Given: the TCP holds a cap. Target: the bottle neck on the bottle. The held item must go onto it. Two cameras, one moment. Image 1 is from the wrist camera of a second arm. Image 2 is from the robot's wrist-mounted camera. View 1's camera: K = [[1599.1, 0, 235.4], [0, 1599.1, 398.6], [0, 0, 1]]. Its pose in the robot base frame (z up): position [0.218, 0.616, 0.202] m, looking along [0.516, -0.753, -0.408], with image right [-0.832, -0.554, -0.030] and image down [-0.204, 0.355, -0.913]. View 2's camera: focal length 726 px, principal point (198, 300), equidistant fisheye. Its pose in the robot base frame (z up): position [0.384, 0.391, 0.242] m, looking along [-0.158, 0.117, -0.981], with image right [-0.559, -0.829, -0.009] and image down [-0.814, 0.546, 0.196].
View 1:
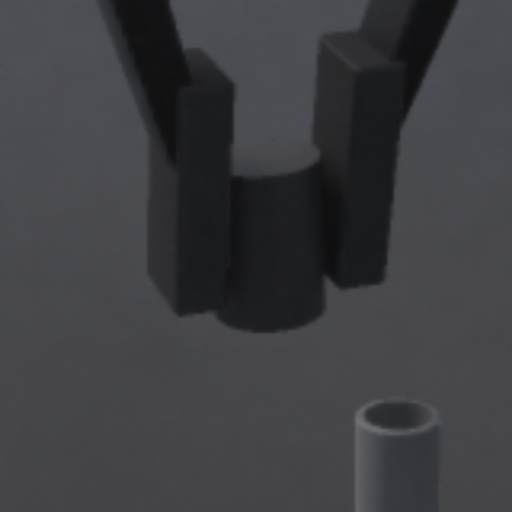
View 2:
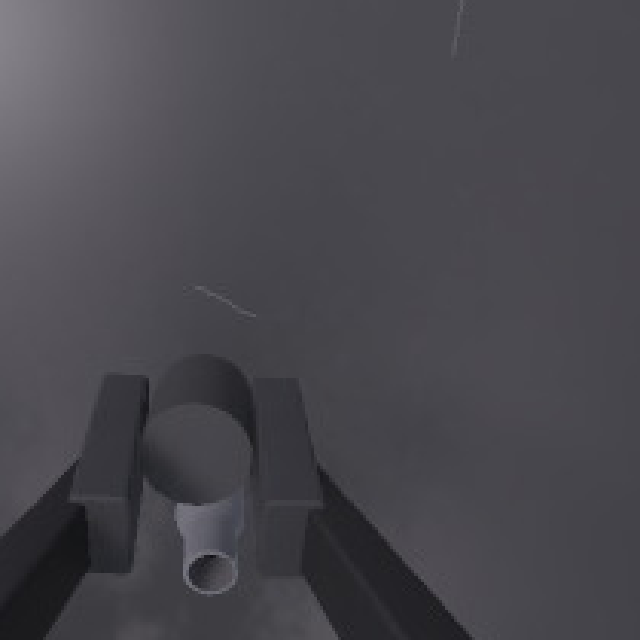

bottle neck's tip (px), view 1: (398, 415)
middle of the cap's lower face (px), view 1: (270, 309)
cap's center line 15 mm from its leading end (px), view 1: (265, 221)
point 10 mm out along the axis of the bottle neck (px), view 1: (399, 348)
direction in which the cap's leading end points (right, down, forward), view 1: [0.06, 0.89, 0.46]
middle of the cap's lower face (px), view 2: (203, 398)
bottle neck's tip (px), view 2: (210, 573)
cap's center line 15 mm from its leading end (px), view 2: (198, 429)
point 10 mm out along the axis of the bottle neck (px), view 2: (210, 599)
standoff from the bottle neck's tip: 2.0 mm
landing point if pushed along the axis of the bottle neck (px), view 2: (203, 394)
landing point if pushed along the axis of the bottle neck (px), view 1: (270, 321)
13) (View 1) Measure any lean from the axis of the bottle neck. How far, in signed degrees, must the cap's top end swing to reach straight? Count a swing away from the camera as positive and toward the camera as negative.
+3.3°
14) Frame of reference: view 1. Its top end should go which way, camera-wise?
Away from the camera.
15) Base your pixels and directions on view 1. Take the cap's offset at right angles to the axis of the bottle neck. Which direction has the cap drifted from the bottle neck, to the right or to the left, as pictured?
It has drifted to the left.
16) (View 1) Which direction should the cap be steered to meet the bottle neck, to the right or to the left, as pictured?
It should be steered to the right.
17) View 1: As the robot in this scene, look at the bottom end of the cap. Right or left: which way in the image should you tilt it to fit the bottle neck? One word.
left
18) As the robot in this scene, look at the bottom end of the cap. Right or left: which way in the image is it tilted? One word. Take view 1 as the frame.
right
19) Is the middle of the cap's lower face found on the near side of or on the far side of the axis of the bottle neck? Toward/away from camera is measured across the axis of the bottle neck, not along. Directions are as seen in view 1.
far side
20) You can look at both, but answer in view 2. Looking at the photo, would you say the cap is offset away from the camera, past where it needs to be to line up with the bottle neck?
No
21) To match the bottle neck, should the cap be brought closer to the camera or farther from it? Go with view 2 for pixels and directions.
Farther
